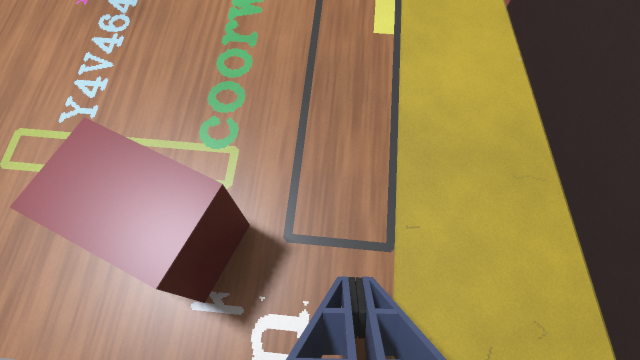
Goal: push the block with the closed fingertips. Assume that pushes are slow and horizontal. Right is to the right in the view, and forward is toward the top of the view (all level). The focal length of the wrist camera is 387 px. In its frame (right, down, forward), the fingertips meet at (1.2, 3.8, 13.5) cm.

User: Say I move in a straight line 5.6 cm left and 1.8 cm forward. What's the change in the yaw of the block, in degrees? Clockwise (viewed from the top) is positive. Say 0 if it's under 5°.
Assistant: 0
